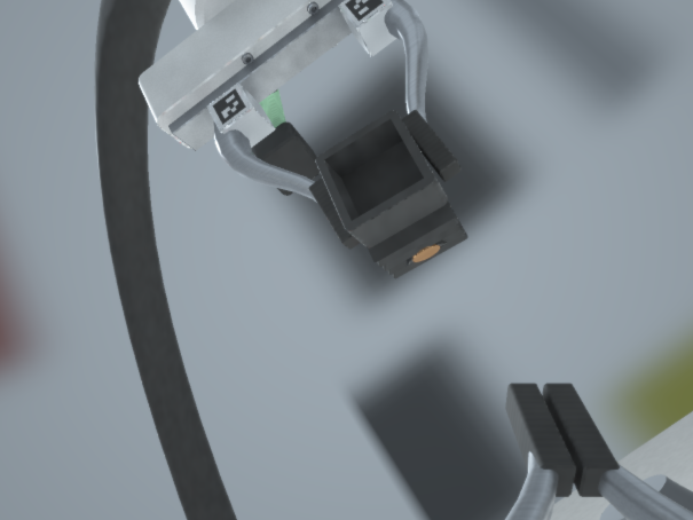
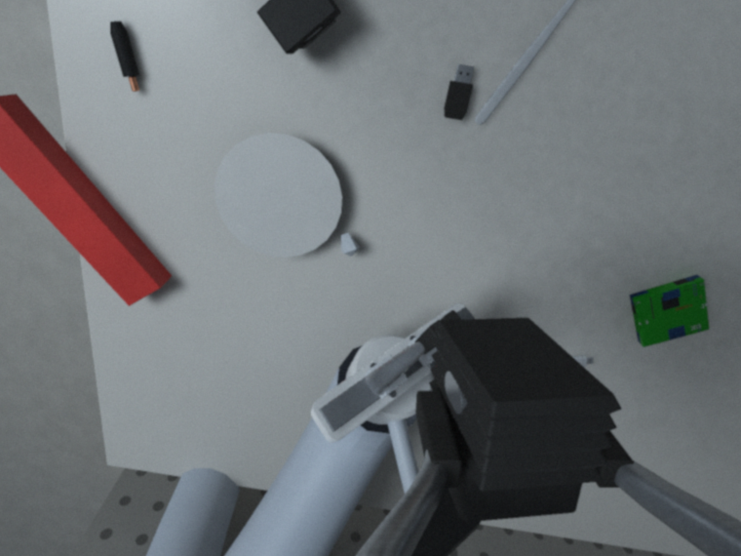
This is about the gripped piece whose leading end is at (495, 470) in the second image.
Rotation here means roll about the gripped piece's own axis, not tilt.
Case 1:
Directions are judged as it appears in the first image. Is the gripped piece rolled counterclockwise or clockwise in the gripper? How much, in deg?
6.7 degrees clockwise
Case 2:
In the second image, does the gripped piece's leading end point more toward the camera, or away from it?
Away
